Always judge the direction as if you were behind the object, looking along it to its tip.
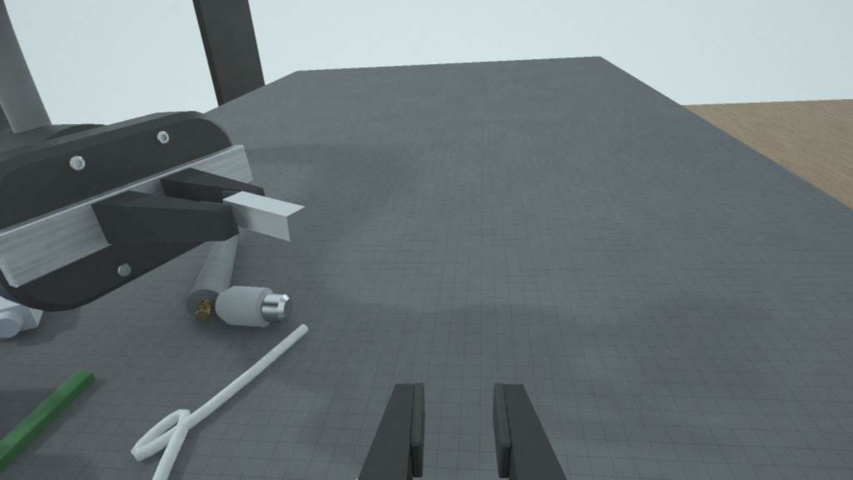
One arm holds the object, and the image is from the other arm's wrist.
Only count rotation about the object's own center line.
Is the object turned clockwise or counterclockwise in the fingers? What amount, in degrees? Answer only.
Counterclockwise, 2°
